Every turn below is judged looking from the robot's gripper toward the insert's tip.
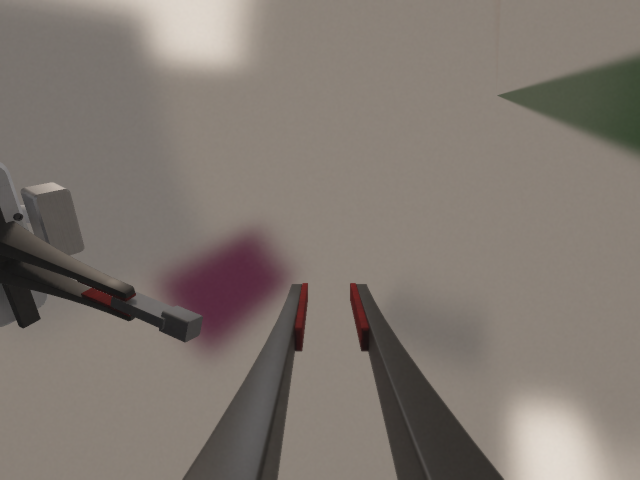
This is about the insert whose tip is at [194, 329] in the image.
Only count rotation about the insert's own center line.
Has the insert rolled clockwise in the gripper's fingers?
no

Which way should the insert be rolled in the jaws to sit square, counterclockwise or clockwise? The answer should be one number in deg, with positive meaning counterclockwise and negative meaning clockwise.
-19

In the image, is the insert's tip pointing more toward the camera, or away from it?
toward
